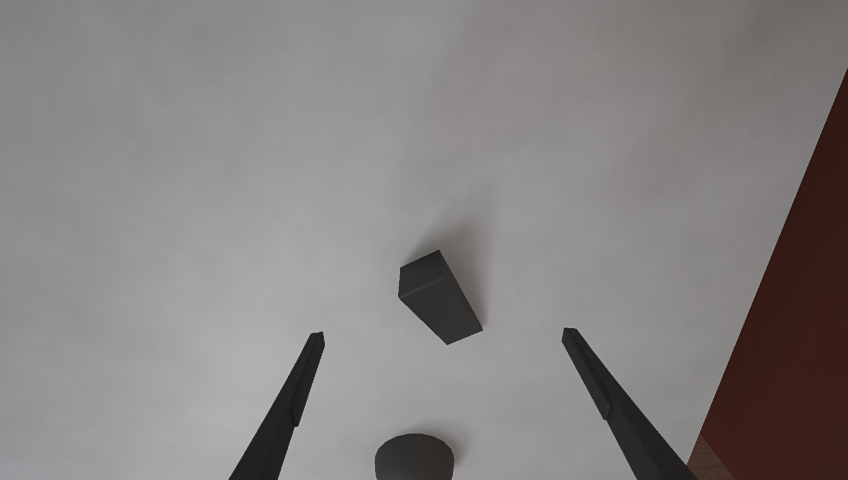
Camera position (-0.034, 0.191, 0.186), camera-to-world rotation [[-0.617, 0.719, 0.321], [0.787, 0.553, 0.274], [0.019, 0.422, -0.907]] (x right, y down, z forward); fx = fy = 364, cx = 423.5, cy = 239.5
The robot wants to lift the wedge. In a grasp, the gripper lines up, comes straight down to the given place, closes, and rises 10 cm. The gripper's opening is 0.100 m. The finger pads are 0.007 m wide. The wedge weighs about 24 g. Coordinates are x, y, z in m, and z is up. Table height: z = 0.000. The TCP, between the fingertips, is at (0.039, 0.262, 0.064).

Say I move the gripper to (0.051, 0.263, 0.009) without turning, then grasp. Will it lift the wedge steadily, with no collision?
Yes.

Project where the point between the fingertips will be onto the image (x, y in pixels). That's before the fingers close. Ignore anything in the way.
(425, 285)
